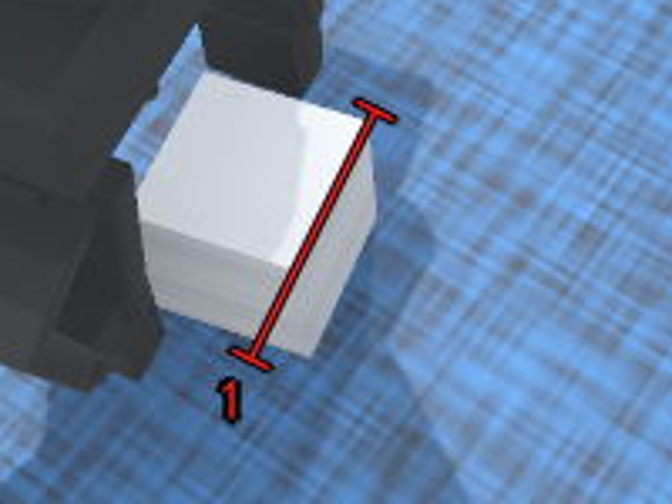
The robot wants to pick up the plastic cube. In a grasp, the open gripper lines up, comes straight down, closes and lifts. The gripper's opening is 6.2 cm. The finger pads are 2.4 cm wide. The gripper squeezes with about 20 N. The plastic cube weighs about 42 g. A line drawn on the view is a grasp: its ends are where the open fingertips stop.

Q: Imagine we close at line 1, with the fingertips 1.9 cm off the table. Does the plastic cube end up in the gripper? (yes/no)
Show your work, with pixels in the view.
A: Open fingertips: (250, 359) and (375, 110)
Way in: clear.
The fingers overlap it by 1.7 cm from their tips.
Width at the pads: 3.5 cm
Once gripped, the pads press on it head-on.
Weight: about 42 g
Center of mass: (257, 215), 1.2 cm horizontally from the middle of where it's gripped
The pads can hold that.
Answer: yes
